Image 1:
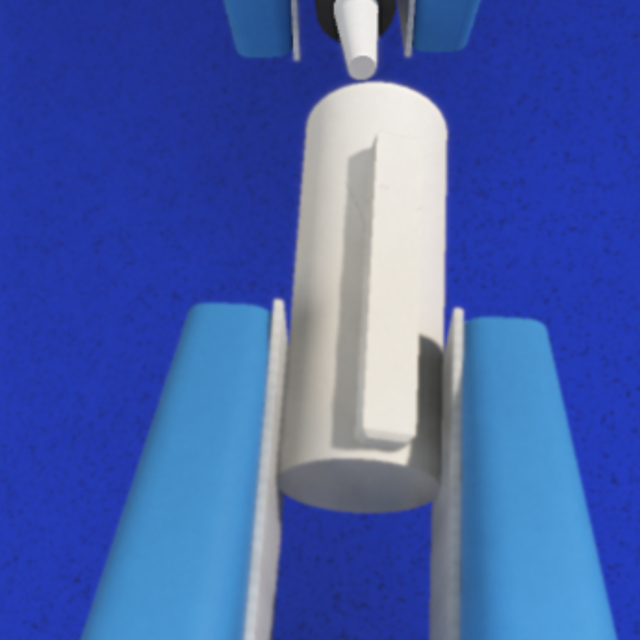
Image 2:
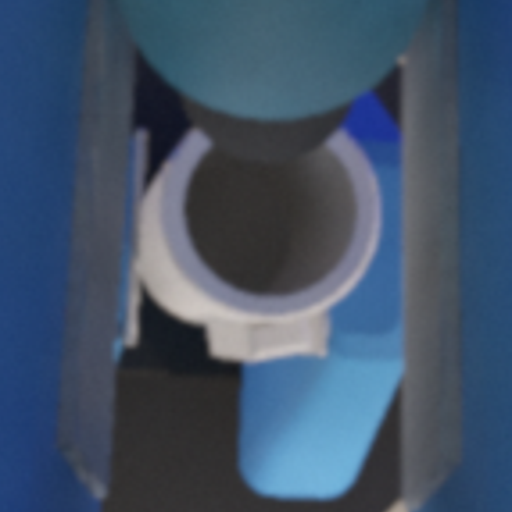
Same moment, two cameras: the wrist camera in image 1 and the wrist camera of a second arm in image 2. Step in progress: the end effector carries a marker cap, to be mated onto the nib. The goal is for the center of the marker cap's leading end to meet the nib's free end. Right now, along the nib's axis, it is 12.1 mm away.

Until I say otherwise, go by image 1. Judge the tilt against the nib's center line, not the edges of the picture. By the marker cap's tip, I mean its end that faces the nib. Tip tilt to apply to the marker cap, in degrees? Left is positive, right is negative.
+7°
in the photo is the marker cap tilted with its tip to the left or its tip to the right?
right
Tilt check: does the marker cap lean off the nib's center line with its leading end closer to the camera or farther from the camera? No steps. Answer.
Closer
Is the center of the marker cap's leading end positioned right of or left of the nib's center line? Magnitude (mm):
Right, 0.7 mm
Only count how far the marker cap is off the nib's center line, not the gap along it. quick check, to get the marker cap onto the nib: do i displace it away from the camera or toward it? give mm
away from the camera, 1.8 mm
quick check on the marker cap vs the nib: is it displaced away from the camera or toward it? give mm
toward the camera, 1.8 mm
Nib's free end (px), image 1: (362, 67)
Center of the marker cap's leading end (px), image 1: (376, 132)
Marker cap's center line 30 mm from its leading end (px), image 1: (362, 412)
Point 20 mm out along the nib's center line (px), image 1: (376, 206)
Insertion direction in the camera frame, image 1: [-0.07, -0.88, 0.47]
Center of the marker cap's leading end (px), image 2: (270, 209)
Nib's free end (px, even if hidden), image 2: (265, 128)
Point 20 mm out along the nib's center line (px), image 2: (262, 207)
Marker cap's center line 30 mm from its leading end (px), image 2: (224, 235)
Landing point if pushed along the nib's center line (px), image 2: (273, 161)
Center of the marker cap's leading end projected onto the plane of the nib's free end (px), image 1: (367, 52)
